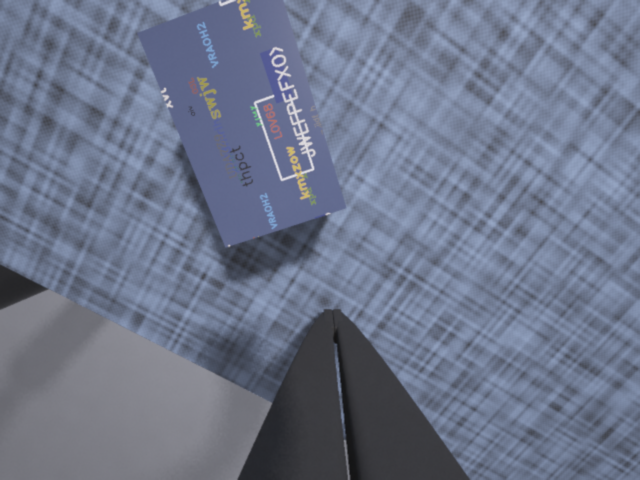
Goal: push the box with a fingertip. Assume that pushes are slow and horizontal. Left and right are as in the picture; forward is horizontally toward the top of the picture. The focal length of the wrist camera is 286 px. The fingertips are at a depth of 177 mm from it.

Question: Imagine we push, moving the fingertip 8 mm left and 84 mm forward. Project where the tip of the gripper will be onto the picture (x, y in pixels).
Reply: (319, 178)

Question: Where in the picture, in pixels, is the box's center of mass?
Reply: (264, 137)

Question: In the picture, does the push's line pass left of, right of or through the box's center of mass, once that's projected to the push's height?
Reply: Right of it

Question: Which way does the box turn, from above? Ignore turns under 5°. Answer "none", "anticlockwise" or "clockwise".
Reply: anticlockwise

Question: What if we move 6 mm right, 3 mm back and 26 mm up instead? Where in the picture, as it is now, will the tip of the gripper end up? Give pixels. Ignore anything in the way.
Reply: (346, 346)

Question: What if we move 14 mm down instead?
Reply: (331, 306)

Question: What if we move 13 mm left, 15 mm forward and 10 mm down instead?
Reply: (311, 288)

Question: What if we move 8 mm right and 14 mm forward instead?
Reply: (344, 296)
